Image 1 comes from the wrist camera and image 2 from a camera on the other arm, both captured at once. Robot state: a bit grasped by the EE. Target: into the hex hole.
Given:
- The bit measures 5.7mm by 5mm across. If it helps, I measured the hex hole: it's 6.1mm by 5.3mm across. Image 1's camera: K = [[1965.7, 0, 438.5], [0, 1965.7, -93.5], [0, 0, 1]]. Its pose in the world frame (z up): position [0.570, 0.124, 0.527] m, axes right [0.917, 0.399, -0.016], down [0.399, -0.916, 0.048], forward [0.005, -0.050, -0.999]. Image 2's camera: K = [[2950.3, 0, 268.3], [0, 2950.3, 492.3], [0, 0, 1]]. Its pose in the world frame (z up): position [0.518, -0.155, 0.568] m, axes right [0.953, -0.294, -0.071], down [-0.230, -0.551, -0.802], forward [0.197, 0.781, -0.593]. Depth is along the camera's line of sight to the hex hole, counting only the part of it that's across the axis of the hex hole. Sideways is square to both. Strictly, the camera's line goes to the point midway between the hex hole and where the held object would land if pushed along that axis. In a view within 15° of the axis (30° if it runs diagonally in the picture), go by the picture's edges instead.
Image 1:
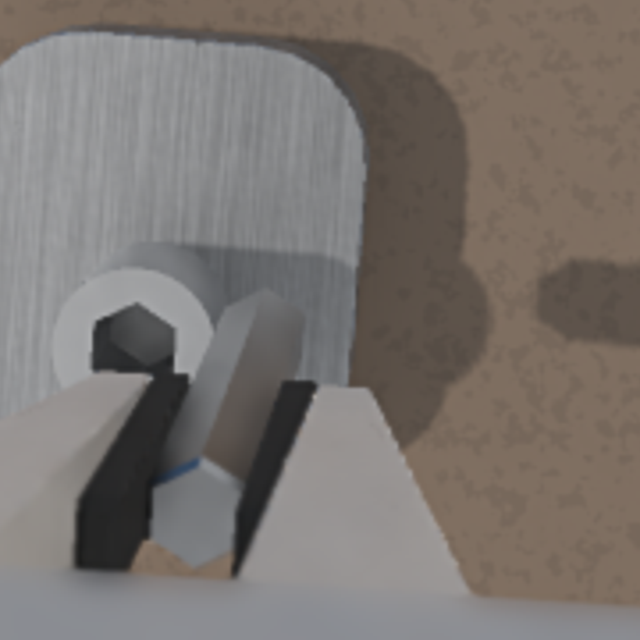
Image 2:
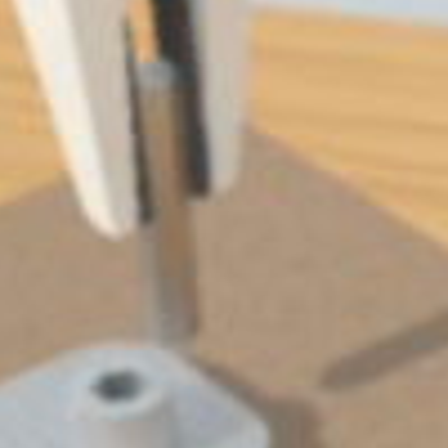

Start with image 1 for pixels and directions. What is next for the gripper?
Move the bit 6.8 mm left and 5.3 mm away from the camera. Then guide it straight in.

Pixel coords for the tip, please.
(264, 330)

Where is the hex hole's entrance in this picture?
(133, 349)

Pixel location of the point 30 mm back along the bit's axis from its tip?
(198, 514)

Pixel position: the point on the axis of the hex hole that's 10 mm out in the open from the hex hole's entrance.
(104, 396)

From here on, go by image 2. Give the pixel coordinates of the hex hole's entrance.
(119, 386)

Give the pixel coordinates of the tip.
(173, 334)

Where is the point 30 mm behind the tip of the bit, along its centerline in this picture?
(150, 73)

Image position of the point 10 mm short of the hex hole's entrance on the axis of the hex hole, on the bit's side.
(108, 301)

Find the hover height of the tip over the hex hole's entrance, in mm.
1.4 mm

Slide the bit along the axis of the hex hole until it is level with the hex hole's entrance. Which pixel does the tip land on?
(174, 345)

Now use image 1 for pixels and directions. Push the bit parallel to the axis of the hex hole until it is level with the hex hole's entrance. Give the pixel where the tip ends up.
(266, 325)
